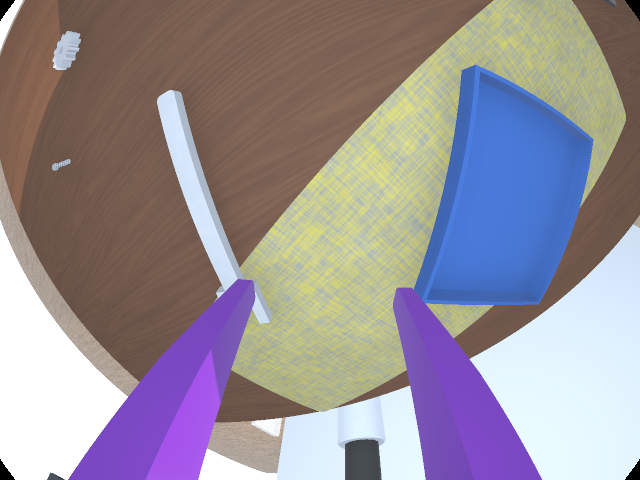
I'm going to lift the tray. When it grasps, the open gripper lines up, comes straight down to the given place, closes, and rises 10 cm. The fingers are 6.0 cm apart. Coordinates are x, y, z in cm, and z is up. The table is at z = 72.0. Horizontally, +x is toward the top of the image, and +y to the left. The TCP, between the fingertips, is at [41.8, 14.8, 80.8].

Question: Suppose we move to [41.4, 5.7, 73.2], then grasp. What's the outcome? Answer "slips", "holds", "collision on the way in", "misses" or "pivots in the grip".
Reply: holds

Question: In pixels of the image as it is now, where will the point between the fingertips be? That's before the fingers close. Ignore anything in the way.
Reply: [447, 235]

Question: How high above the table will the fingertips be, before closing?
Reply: 1.2 cm
